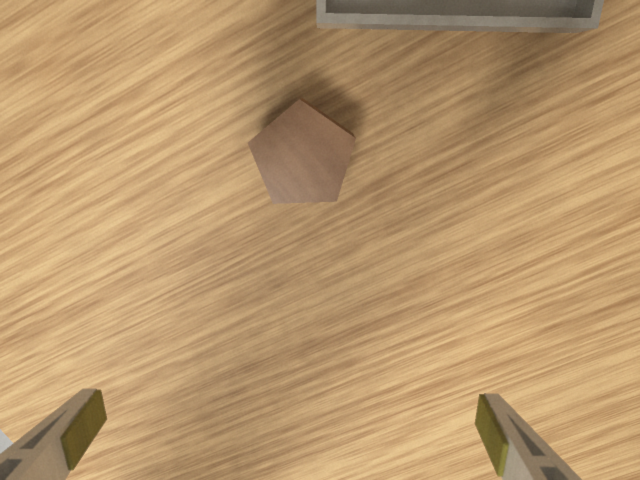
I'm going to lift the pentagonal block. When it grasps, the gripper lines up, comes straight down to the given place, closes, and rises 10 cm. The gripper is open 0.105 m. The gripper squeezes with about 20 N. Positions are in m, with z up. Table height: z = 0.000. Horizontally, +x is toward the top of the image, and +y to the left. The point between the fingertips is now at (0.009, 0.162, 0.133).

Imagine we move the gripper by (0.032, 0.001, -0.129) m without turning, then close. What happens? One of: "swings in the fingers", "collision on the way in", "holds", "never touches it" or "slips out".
holds

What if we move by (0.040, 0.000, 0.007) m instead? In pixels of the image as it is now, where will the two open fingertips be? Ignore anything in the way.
(63, 287) and (506, 291)

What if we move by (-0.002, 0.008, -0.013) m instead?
(101, 380) and (436, 384)

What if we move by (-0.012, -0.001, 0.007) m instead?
(104, 457) and (483, 462)

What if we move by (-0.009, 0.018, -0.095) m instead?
(165, 286) and (375, 288)

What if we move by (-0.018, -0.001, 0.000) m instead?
(117, 453) and (470, 458)

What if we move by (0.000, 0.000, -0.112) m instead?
(208, 256) and (406, 258)
